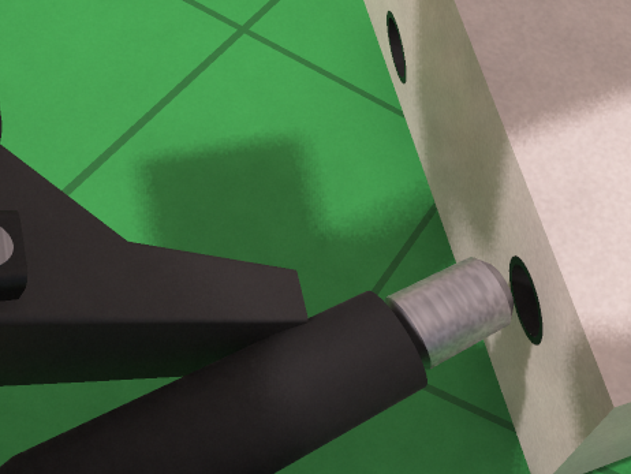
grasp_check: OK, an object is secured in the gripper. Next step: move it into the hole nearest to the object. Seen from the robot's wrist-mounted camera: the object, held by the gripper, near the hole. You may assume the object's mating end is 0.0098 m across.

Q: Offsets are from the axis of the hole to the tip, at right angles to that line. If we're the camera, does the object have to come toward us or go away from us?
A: away from us

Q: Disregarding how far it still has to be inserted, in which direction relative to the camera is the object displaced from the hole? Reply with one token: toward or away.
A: toward

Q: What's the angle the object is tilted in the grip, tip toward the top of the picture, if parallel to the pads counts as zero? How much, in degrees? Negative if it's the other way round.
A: 18

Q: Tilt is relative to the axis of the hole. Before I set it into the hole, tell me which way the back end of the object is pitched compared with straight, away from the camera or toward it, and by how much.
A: Toward the camera by 8°

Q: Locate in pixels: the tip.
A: (497, 287)

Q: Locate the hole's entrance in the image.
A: (525, 300)

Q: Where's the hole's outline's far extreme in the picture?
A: (516, 302)

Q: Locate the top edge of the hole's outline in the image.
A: (516, 264)

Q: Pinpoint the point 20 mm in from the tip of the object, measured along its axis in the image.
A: (346, 365)

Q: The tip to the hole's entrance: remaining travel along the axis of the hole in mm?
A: 4 mm

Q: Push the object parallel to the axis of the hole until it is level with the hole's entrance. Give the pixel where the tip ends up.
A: (531, 279)

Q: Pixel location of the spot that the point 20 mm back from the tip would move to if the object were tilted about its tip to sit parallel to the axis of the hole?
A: (326, 326)

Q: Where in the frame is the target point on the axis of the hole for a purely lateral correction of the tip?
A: (493, 308)
